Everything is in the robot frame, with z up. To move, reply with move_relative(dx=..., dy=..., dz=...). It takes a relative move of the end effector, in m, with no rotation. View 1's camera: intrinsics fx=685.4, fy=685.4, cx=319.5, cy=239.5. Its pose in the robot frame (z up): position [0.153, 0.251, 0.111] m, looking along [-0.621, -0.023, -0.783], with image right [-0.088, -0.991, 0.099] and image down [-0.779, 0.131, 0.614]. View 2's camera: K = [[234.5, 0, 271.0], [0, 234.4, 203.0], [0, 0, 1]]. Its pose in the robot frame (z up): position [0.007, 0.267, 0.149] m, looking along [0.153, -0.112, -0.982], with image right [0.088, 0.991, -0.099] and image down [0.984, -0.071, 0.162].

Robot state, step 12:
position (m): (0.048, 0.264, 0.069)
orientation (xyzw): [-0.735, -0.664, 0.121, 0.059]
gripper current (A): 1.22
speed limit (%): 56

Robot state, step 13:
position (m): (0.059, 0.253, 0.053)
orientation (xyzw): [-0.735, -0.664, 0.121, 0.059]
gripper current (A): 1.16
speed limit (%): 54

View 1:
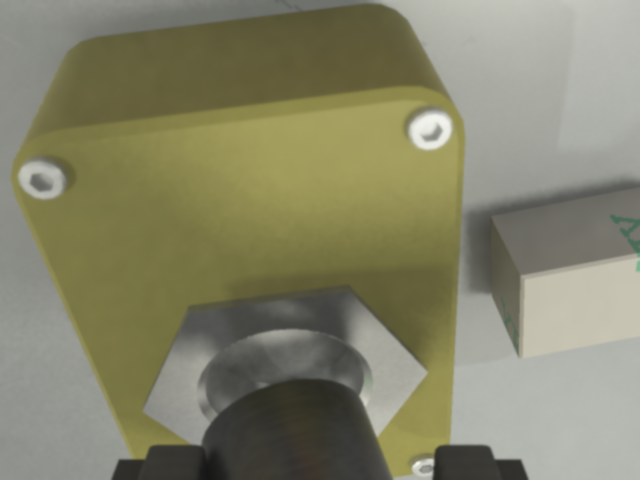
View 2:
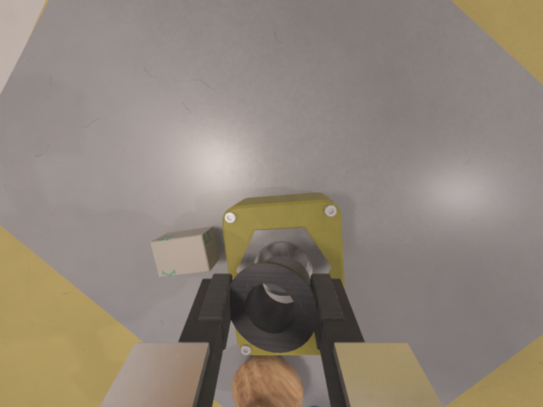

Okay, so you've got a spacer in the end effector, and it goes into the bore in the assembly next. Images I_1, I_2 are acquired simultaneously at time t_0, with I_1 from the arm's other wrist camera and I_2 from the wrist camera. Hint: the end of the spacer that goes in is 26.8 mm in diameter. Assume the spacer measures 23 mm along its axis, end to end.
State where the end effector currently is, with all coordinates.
(0.059, 0.253, 0.053)

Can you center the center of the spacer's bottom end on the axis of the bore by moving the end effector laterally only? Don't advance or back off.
move_relative(dx=-0.002, dy=0.000, dz=0.000)

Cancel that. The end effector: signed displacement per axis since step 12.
(0.011, -0.011, -0.016)

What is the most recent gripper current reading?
1.16 A
